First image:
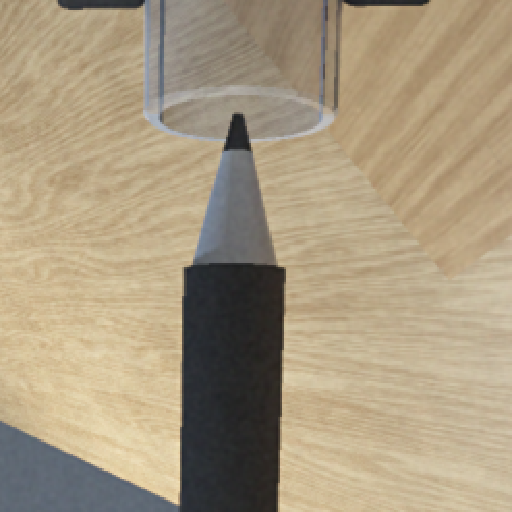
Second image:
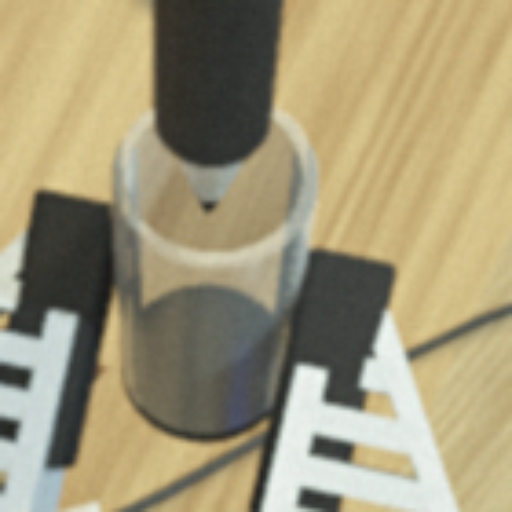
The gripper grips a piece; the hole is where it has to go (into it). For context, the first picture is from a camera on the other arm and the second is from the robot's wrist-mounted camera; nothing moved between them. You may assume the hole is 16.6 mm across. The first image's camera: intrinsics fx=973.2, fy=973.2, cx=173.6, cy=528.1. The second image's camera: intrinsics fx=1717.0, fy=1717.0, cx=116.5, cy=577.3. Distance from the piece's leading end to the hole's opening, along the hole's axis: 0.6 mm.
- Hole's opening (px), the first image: (240, 119)
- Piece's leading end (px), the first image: (238, 114)
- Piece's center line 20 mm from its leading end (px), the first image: (233, 324)
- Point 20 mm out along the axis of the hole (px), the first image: (235, 321)
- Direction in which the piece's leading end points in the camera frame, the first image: [0.01, -0.99, -0.15]
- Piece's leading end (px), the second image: (208, 208)
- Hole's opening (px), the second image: (214, 175)
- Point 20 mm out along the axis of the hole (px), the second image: (221, 42)
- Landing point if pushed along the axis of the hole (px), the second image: (208, 211)
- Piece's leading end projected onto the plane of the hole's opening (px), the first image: (238, 108)
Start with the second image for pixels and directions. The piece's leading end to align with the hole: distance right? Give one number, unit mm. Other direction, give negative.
0.4
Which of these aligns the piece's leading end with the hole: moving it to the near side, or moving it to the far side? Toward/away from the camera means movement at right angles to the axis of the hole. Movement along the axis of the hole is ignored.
Far side
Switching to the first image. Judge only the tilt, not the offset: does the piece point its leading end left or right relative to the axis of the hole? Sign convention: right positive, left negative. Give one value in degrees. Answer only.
0
